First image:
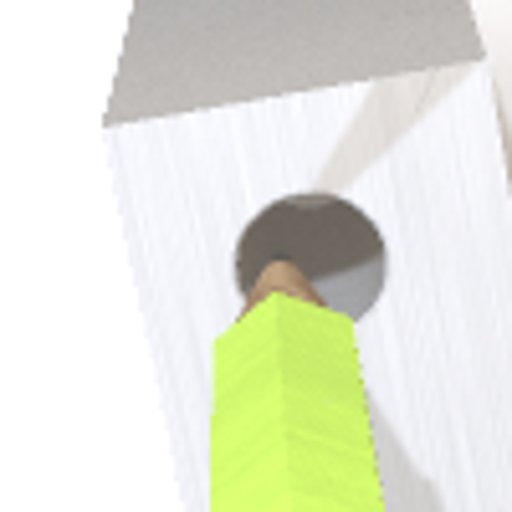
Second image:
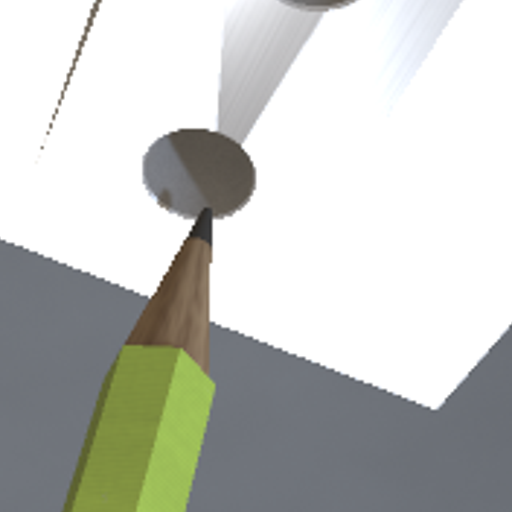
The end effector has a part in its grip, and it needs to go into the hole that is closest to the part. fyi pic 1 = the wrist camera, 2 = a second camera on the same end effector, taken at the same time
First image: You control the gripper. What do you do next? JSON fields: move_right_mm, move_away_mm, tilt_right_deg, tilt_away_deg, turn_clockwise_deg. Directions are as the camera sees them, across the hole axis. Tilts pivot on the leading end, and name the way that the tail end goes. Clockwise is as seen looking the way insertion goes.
{"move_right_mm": 2.5, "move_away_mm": 1.6, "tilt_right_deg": -2, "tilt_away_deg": 2, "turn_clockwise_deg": 0}
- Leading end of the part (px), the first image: (279, 257)
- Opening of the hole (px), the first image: (311, 266)
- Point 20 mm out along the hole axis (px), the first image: (315, 366)
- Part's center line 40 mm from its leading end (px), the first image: (296, 461)
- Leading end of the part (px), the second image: (207, 211)
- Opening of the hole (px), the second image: (198, 176)
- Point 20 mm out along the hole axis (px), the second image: (167, 310)
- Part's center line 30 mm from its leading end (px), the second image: (145, 430)
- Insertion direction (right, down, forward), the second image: [0.20, -0.73, 0.65]
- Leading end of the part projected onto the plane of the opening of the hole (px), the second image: (210, 197)
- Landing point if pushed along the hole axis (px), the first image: (279, 247)

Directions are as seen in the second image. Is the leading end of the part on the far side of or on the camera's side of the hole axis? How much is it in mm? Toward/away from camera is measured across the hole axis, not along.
Far side, 2.4 mm

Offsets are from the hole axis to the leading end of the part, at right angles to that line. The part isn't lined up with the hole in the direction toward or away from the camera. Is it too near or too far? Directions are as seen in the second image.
Too far

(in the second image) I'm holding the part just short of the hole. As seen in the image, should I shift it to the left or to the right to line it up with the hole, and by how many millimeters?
To the left, 1.7 mm

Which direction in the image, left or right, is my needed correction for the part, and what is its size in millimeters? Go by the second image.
Left, 1.7 mm
